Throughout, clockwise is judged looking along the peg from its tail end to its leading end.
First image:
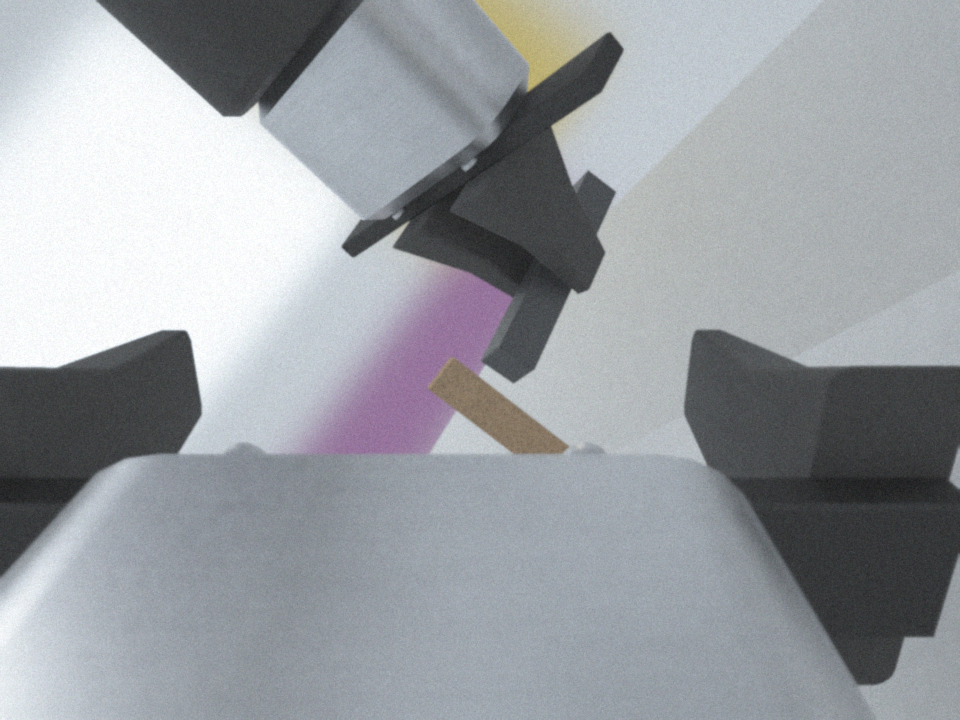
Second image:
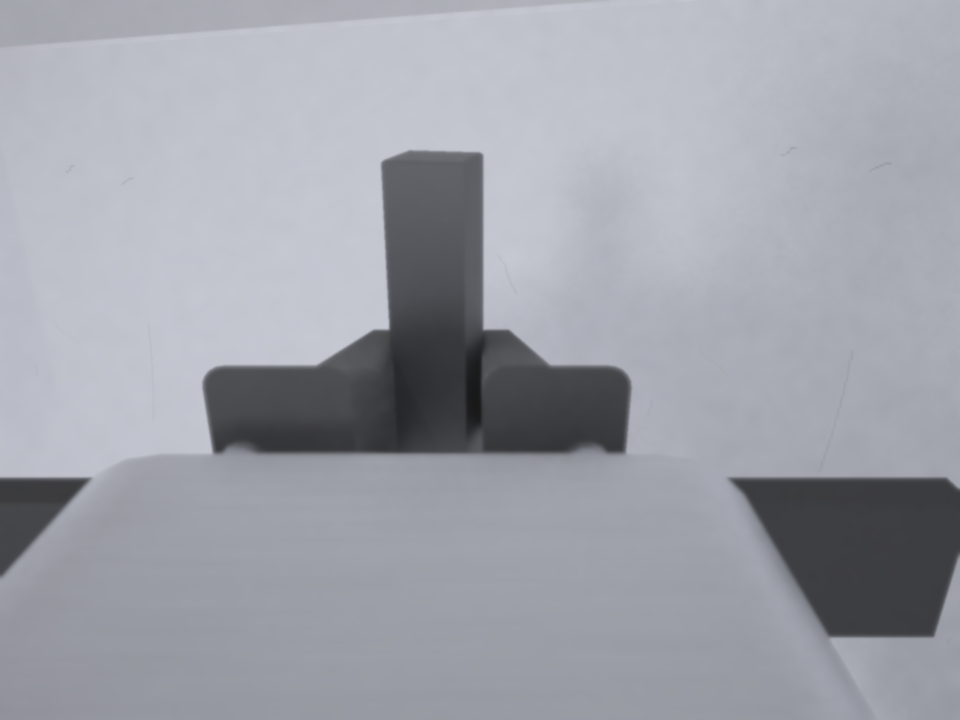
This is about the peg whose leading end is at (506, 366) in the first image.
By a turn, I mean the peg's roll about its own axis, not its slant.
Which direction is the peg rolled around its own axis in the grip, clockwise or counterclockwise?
Clockwise
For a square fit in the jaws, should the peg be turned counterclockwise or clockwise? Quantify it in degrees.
Counterclockwise, 13 degrees
